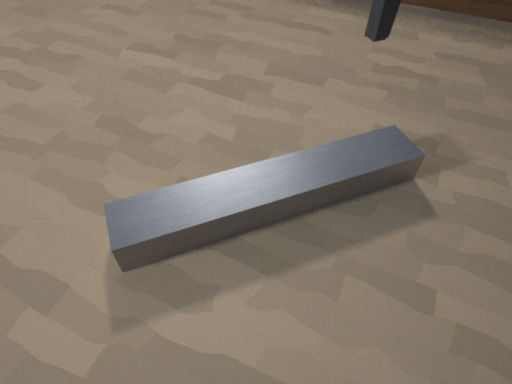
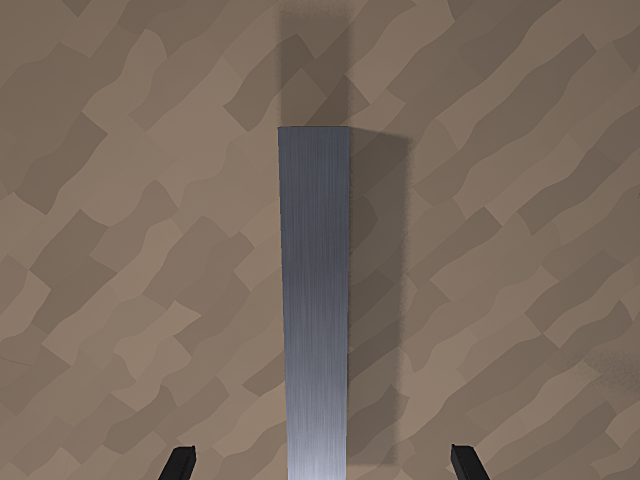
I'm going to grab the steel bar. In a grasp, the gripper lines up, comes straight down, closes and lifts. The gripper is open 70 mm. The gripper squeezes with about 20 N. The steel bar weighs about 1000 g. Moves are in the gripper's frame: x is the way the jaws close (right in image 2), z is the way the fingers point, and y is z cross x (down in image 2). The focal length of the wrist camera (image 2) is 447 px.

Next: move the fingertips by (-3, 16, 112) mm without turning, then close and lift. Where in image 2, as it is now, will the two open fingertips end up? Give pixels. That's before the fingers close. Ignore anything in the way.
(249, 324) and (382, 323)

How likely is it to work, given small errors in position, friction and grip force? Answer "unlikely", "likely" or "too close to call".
likely
